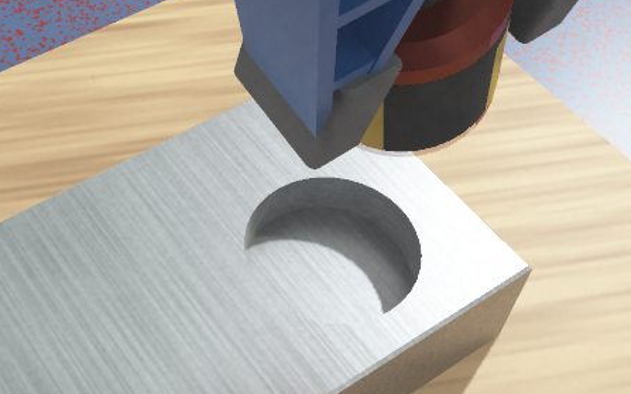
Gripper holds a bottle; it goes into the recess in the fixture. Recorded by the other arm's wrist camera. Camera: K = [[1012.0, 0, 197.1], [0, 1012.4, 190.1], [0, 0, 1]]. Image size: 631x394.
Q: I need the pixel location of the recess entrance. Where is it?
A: [332, 246]

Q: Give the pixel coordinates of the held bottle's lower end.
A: [401, 82]

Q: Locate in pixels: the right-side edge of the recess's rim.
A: [420, 267]

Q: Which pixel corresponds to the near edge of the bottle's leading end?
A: [388, 148]

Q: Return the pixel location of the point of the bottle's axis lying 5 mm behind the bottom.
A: [401, 60]

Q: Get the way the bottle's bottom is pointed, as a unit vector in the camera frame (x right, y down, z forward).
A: [0.17, 0.40, 0.90]

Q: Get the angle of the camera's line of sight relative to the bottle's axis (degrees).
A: 29 degrees

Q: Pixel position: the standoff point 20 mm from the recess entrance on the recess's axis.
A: [350, 163]

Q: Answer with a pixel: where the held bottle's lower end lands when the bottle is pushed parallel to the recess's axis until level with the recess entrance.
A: [355, 262]

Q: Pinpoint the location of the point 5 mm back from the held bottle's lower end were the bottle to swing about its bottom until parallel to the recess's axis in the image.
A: [408, 52]

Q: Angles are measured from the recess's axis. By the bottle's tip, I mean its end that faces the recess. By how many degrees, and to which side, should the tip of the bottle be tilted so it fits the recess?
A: 6° to the left

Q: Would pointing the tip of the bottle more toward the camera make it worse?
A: No

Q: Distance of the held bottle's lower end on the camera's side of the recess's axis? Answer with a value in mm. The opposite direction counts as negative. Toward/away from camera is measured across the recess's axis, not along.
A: 1.9

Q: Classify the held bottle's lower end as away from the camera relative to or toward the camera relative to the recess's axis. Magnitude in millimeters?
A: Toward, 1.9 mm
